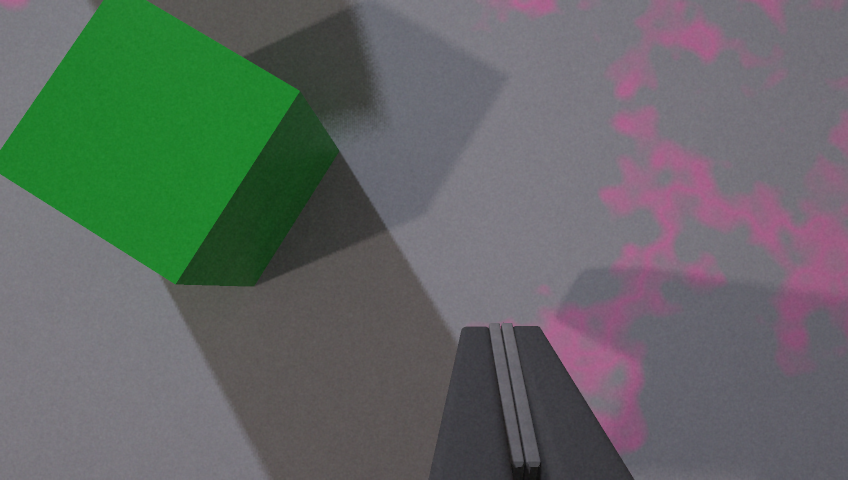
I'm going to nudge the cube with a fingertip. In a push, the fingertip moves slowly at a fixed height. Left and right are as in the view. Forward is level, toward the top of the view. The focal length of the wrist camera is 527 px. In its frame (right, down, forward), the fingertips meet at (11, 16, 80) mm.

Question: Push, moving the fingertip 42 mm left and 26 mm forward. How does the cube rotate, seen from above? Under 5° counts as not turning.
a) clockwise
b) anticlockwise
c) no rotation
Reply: c

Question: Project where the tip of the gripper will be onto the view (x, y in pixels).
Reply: (228, 176)

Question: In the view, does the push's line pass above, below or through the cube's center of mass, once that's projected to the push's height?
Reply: Through it
